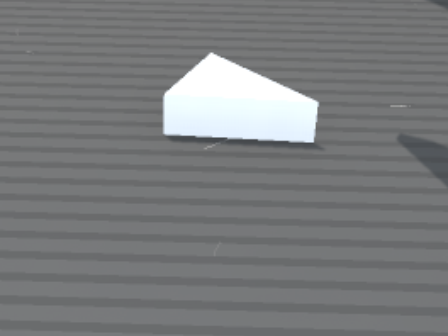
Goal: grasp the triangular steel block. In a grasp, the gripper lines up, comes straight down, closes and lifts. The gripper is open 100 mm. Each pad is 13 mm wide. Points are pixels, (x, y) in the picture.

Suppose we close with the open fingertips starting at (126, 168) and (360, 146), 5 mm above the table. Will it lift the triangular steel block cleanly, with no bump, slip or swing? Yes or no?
No
